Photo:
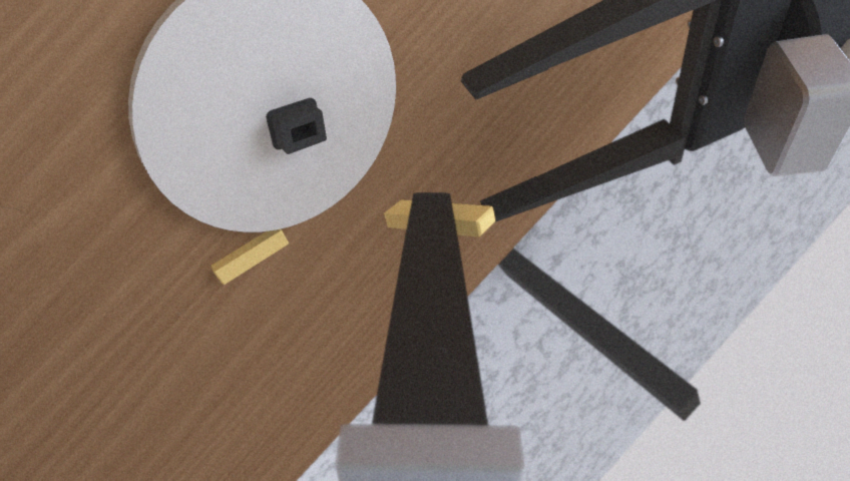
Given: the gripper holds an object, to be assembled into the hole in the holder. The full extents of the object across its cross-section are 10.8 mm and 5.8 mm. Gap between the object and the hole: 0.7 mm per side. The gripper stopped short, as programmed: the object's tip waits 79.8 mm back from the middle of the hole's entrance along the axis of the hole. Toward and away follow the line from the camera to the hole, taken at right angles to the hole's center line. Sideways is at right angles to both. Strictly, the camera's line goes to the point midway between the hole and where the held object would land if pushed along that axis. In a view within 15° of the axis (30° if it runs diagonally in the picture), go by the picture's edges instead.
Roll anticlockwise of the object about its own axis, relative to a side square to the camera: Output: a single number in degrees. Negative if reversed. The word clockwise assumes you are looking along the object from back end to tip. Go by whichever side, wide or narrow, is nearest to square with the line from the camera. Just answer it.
+30

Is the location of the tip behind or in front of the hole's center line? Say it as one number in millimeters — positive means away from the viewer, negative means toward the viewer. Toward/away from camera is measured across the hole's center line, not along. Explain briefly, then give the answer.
Tip at (393,213), hole at (304,132)
Gap along the axis ≈ 79.8 mm
Pushed straight in, it lands at (297,128)
Its miss has a component of 7.7 px toward the viewer
Scale that way ≈ 1.86 px/mm
Offset = 7.7 / 1.86 = 4.1 mm
=> -4.1

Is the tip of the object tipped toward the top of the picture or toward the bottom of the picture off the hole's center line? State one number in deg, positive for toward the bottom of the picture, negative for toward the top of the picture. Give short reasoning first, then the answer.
Tip at (393,213)
30 mm back along its center line: (461,219)
If it were straight, that would be at (442,256)
The difference has a component of 41.1 px toward the top of the picture
At about 2.98 px/mm, that's 41.1 / 2.98 = 13.8 mm
Its back end leans asin(13.8 / 30) = 27° that way, so its tip points toward the bottom of the picture
=> +27

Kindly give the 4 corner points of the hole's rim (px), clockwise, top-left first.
(290,129), (314,121), (317,135), (293,143)

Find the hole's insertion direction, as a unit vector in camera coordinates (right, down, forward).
[-0.58, -0.52, 0.63]

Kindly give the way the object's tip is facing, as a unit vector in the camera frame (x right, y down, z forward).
[-0.80, -0.10, 0.59]

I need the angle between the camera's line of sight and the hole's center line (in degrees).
35°

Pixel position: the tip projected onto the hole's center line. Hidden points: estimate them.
(399,216)

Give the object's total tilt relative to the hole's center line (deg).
27°
